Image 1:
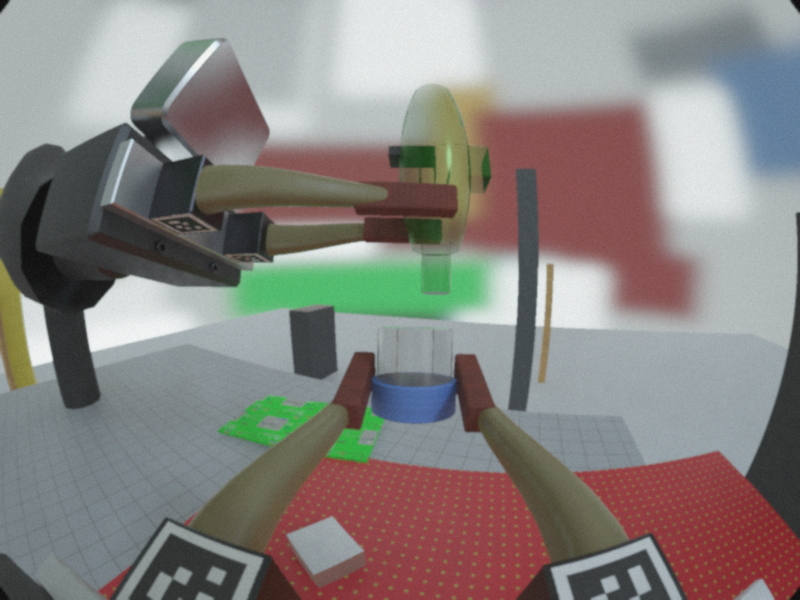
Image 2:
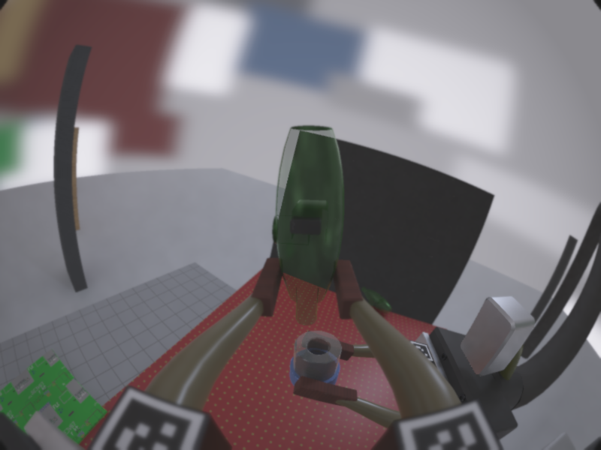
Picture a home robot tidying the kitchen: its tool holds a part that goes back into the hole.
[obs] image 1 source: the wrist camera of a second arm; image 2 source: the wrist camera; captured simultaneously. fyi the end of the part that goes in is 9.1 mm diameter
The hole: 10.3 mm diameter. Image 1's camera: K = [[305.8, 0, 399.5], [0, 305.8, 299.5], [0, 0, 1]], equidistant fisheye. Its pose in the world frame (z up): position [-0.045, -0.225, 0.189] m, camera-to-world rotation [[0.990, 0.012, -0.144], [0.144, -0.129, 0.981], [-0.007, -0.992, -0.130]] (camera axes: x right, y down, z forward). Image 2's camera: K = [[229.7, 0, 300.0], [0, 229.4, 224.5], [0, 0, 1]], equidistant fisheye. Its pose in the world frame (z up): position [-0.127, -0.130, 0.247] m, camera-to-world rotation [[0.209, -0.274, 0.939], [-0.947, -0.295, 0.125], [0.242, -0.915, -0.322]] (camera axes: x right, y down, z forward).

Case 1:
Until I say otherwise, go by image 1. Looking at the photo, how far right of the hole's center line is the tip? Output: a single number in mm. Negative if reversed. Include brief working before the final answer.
Tip at [436, 293], hole at [415, 327]
Gap along the axis ≈ 10.3 mm
Pushed straight in, it lands at [435, 327]
Its miss has a component of 19.8 px right
Scale that way ≈ 3.42 px/mm
Offset = 19.8 / 3.42 = 5.8 mm
Final answer: 5.8
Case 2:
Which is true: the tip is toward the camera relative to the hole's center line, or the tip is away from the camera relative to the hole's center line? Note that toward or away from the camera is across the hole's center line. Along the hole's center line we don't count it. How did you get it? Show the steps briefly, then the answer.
Image 1: tip at [436, 293], hole at [415, 327]
Image 2: tip at [306, 319], hole at [318, 345]
Let g be the gap along the axis, d the offset away from image 1's camera, and s the offset to the right in image 1
s ≈ 5.8 mm
In image 1 it looks 10.5 mm out along the axis: 1.0 g + 0.03 d = 10.5
In image 2 it looks -6.9 mm across the axis (right is positive): -1.0 d - 0.01 s = -6.9
Solving: g = 10.3 mm, d = 6.8 mm
Final answer: Away
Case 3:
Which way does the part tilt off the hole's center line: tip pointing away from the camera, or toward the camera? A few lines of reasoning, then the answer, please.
If it were straight, the part would be seen about 95° from end-on
It's seen about 97° from end-on
Its tail end leans 97 - 95 = 2° away from the camera, so its tip points toward the camera
Final answer: Toward
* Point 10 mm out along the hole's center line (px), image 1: [416, 292]
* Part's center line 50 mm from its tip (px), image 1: [434, 151]
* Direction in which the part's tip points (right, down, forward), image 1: [-0.02, 0.99, -0.10]
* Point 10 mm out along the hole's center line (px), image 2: [320, 330]
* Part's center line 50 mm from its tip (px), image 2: [309, 208]
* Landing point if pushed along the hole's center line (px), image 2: [304, 335]
